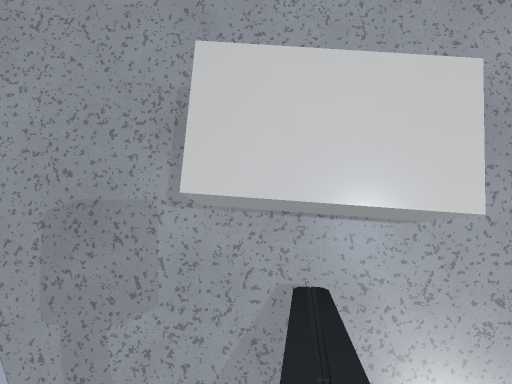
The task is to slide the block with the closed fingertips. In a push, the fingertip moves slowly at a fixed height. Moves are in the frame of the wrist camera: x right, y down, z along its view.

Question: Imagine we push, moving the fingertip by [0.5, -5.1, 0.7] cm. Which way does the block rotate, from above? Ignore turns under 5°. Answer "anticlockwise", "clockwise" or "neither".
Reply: neither
